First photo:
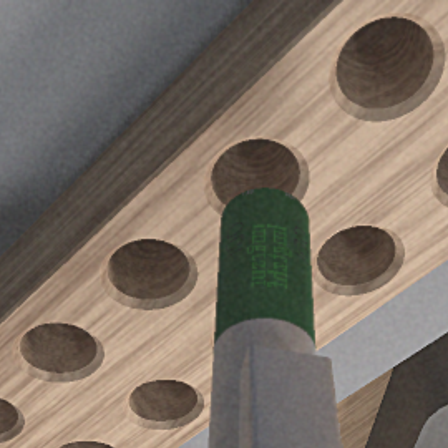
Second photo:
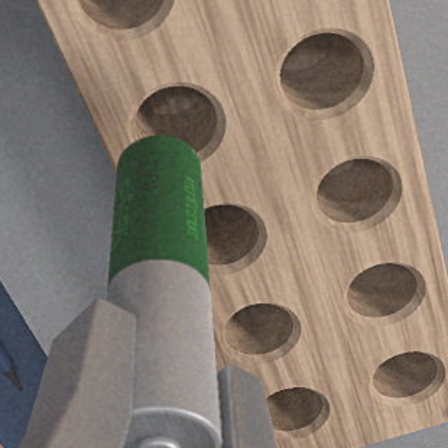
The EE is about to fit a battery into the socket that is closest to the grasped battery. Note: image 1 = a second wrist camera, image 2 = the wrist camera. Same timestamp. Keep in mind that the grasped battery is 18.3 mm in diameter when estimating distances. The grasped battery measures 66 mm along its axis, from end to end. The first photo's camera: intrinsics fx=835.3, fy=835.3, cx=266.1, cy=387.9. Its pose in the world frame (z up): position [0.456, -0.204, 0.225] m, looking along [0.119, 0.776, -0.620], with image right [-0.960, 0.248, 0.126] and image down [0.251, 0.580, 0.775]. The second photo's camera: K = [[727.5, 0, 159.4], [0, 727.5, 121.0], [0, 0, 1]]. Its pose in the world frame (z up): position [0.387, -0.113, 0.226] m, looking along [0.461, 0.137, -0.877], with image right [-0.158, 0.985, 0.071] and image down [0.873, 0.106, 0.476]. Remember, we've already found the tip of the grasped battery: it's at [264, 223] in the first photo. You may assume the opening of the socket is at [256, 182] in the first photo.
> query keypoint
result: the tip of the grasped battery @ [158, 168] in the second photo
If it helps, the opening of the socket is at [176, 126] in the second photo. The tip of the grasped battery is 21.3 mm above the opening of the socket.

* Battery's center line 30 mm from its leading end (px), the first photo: [264, 328]
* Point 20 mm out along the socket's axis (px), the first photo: [267, 241]
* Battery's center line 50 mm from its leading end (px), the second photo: [158, 360]
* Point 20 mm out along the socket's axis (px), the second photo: [185, 170]
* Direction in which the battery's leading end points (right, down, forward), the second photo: [0.00, -0.57, 0.82]
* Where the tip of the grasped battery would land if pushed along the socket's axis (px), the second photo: [152, 121]
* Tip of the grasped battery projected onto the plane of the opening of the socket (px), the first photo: [252, 160]
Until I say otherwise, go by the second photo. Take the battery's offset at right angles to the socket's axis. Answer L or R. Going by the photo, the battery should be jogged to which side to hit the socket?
R
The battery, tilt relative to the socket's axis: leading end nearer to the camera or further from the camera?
Nearer
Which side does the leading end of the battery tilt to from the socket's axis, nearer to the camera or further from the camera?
Nearer
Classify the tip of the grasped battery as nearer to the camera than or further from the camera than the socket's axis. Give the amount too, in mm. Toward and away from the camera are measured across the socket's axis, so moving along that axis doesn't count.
Nearer, 2.6 mm
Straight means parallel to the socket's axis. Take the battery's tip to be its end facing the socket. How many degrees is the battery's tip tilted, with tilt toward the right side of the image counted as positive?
5°
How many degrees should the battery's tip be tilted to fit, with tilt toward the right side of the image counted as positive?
-5°
